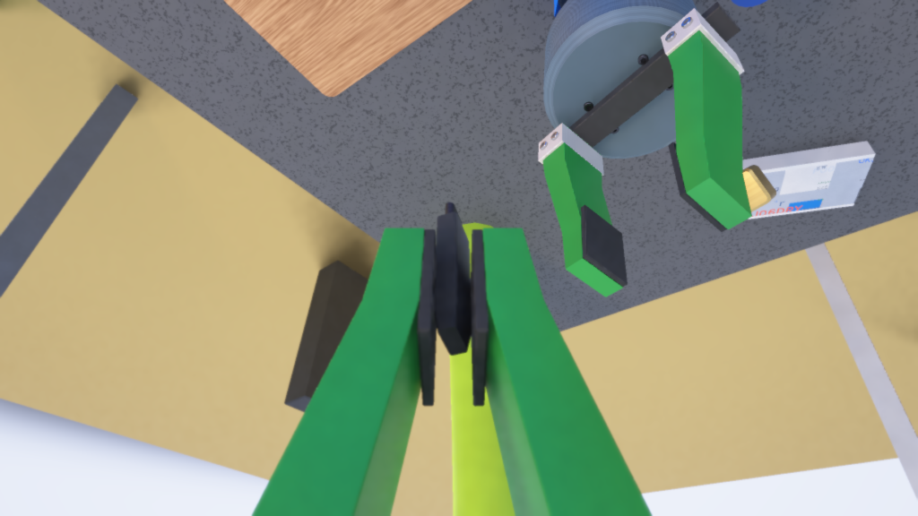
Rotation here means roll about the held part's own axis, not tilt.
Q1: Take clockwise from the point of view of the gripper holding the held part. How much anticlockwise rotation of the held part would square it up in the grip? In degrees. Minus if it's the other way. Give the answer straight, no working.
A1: -19
